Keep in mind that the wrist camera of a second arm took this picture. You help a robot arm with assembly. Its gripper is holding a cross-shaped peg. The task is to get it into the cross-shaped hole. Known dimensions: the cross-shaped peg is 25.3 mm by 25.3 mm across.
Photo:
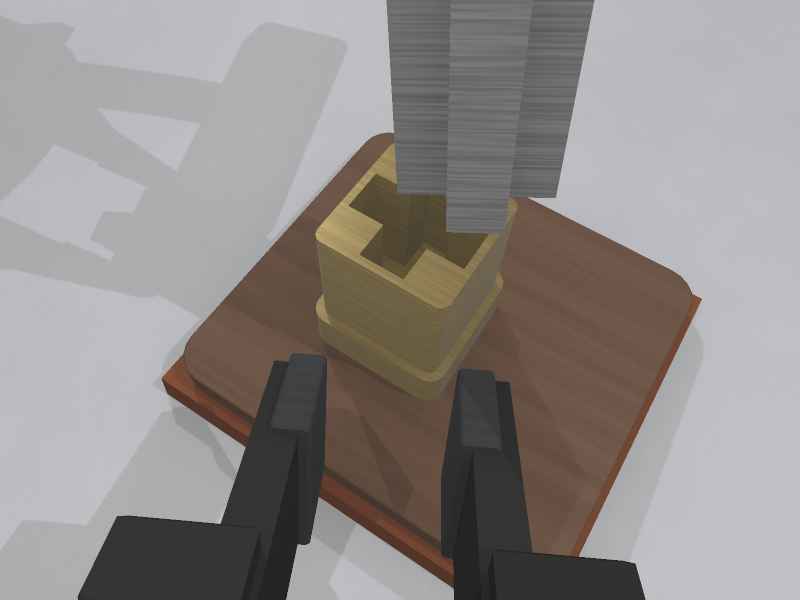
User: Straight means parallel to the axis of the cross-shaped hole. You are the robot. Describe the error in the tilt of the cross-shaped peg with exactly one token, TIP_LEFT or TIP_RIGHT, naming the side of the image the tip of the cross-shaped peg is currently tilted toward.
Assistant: TIP_RIGHT

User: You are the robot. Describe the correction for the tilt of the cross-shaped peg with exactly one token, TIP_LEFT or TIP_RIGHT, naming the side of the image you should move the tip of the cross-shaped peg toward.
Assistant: TIP_LEFT

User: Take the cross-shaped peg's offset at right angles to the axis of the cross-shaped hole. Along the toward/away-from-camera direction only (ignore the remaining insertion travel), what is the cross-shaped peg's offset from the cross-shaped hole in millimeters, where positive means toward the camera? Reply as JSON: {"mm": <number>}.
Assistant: {"mm": 4}

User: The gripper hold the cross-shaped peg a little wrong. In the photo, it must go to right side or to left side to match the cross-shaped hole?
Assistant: Left side

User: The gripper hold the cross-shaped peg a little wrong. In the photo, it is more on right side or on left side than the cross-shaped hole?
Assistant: Right side

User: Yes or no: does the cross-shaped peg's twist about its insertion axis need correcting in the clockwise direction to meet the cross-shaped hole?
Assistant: Yes

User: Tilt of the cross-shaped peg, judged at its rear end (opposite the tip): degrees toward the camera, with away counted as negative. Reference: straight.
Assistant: -8°

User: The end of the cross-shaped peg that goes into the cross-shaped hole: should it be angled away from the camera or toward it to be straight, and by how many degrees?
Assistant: Away from the camera, 8°

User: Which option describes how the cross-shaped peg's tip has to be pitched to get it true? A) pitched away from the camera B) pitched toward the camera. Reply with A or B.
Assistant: A
